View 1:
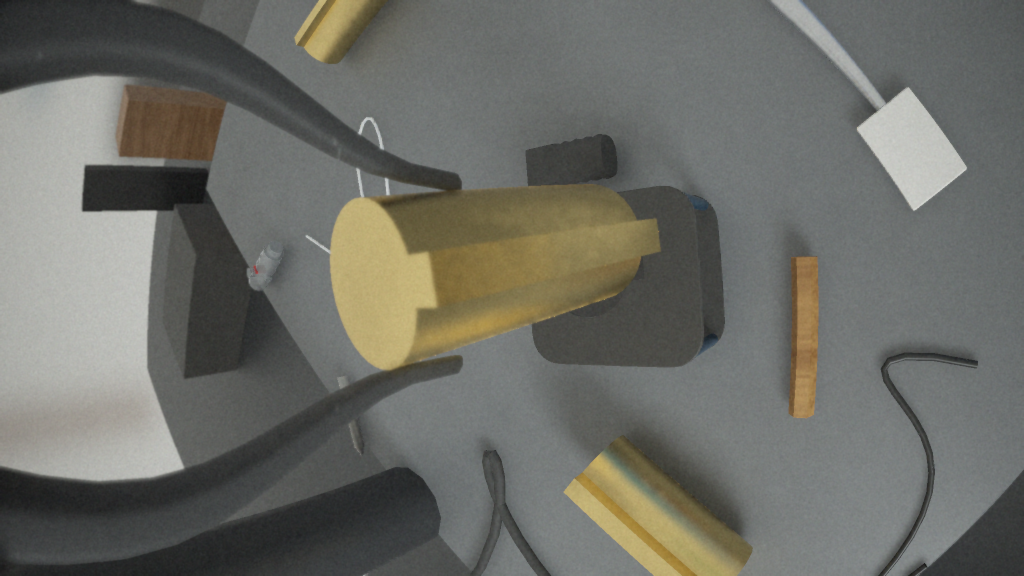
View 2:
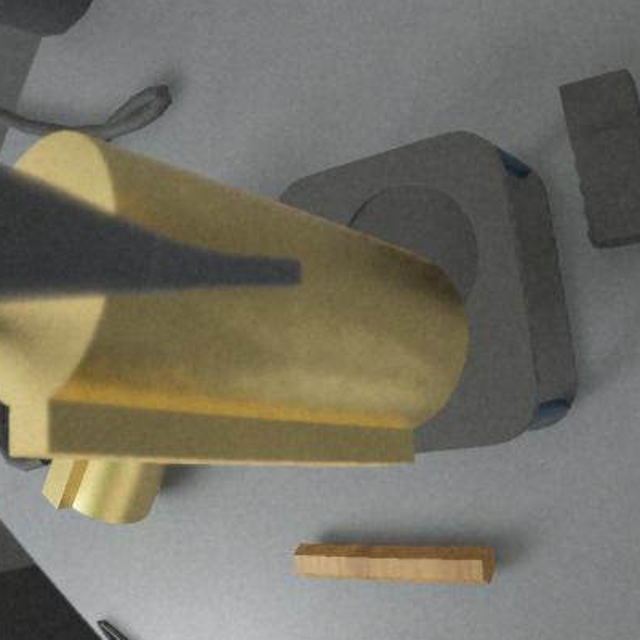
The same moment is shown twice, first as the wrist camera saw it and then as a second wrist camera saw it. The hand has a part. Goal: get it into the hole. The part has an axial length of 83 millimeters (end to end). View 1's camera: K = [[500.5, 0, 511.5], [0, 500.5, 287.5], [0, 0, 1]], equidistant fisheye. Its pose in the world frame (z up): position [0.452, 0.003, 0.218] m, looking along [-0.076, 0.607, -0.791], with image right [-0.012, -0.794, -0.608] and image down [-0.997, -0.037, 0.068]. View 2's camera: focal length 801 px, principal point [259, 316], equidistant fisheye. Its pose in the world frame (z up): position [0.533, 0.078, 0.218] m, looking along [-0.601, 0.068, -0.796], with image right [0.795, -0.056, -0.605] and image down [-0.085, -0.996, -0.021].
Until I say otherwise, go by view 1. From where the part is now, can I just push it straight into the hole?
Not yet. Swing the part's back end 6° up in the image and 8° towards the camera, pivoting on its tip. Move the part 10.0 mm down in the image and 21.4 mm away from the camera. Then guide it straight in.
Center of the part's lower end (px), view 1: [591, 242]
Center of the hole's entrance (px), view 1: [585, 269]
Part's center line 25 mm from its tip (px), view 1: [542, 251]
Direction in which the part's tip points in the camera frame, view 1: [0.70, -0.18, 0.69]
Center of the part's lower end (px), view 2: [387, 342]
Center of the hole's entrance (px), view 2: [405, 260]
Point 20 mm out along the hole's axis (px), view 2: [366, 253]
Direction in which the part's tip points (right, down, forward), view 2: [0.69, 0.15, 0.71]
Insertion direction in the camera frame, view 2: [0.60, 0.02, 0.80]
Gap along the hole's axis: 33.0 mm
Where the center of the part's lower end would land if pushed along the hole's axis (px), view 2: [450, 341]
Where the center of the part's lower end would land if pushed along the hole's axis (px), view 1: [631, 243]
